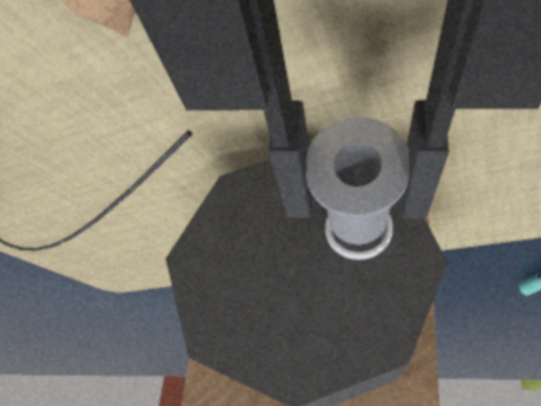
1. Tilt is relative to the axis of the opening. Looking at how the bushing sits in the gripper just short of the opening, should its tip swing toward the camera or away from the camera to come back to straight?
Its tip should swing 9° toward the camera.

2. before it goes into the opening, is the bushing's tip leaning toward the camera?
no

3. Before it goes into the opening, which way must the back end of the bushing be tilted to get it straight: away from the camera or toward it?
The back end must be tilted 9° away from the camera.

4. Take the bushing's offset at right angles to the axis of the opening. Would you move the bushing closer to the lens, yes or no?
No
